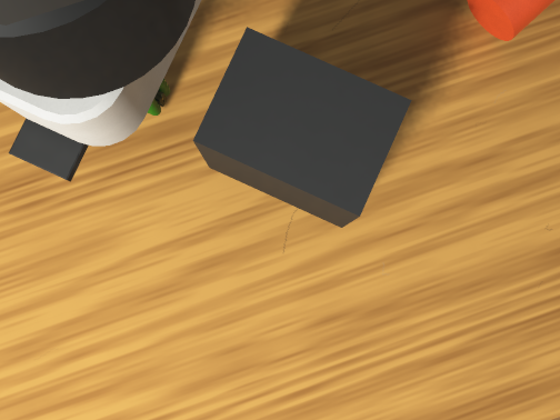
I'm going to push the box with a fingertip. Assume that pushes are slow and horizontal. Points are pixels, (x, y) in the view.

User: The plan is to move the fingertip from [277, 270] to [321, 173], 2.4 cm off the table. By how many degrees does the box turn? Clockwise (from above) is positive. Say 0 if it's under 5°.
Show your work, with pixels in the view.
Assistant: In the view, it goes mostly up.
The center of mass is at [299, 137]. Projected to the push's height, it's at [298, 143].
The push's line passes right of the center of mass.
Pushing up, right of the center of mass, turns it counterclockwise.
Answer: -23
